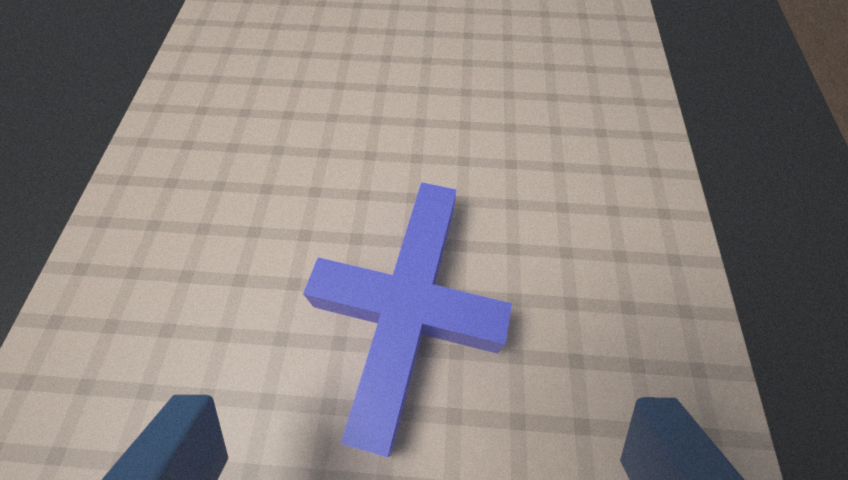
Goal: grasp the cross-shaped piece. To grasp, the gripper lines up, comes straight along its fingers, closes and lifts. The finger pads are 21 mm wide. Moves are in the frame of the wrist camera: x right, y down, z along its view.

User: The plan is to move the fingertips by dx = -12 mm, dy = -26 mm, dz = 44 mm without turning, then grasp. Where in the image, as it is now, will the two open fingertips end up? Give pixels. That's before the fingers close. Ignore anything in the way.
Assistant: (250, 294) and (528, 295)

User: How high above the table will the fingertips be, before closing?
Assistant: 16 mm

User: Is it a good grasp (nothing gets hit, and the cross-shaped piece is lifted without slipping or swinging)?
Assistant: Yes
